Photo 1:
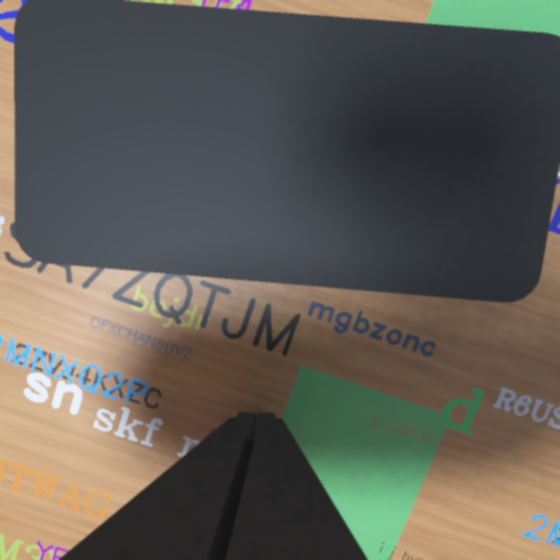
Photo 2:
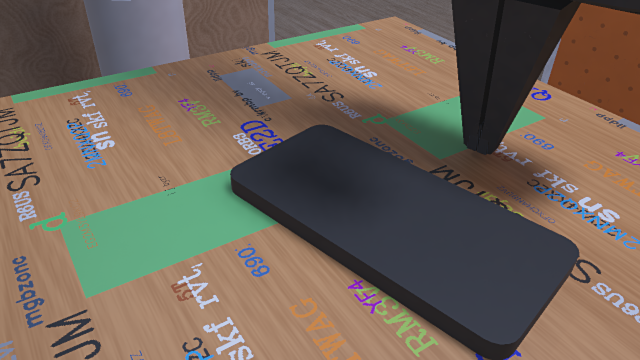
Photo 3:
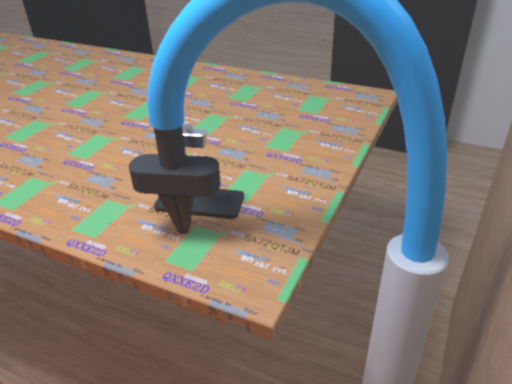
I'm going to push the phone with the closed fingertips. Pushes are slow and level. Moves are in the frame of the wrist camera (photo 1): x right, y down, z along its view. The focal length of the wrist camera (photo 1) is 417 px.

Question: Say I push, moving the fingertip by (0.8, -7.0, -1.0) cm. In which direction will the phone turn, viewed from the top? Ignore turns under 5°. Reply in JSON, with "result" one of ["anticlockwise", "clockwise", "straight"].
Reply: {"result": "straight"}

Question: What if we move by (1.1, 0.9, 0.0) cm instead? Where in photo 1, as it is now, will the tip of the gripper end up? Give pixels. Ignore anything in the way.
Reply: (291, 459)
